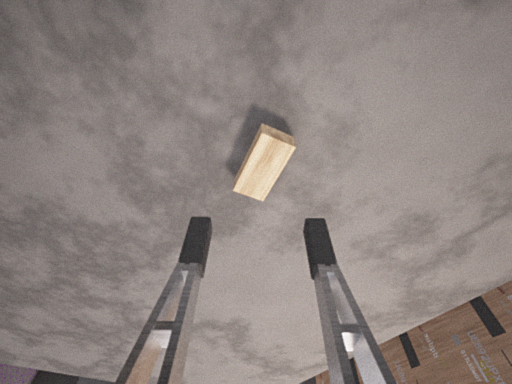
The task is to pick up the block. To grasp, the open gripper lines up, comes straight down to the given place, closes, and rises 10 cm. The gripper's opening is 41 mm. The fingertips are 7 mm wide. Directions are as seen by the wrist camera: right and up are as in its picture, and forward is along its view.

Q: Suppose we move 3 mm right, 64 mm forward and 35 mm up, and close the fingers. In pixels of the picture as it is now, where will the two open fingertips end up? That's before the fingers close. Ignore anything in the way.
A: (232, 161) and (291, 162)

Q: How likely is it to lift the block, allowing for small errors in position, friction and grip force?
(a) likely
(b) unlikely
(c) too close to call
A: a

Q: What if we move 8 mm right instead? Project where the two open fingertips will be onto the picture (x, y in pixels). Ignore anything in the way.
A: (230, 224) and (322, 225)

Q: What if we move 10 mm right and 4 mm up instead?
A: (235, 214) and (326, 215)

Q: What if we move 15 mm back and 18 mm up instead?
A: (205, 182) and (311, 183)

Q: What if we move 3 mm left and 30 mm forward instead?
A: (215, 217) and (288, 218)
